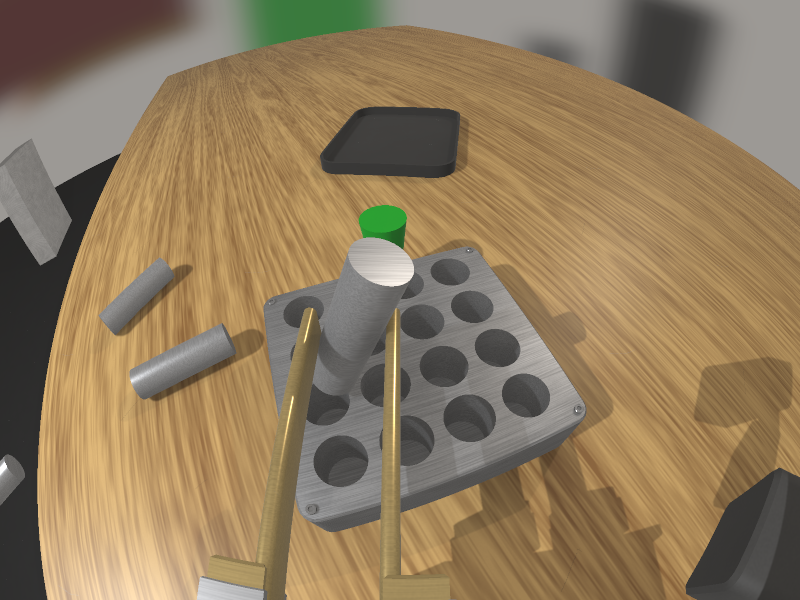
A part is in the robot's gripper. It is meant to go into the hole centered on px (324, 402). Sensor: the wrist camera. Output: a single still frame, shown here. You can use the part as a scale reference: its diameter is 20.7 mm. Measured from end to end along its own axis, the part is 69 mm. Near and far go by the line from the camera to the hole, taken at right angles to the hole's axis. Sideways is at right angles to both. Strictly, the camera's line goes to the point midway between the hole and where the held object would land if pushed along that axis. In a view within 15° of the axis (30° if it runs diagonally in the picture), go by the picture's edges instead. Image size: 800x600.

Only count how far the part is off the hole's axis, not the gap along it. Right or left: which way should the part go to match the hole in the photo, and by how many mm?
Left, 8.4 mm
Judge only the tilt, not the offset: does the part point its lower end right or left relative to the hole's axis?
left
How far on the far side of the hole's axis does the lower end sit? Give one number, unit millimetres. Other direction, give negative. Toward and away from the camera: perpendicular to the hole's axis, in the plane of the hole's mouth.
+6.9
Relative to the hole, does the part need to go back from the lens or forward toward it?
Forward toward the lens, 6.9 mm.
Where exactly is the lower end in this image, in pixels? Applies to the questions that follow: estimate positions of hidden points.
[333, 374]
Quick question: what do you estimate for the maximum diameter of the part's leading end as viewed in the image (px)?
47
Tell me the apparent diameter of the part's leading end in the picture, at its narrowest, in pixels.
40
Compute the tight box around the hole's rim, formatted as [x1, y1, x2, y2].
[300, 380, 349, 425]
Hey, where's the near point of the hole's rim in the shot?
[333, 423]
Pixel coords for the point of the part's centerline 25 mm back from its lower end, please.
[346, 342]
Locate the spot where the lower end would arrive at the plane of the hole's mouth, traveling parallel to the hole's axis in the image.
[337, 383]
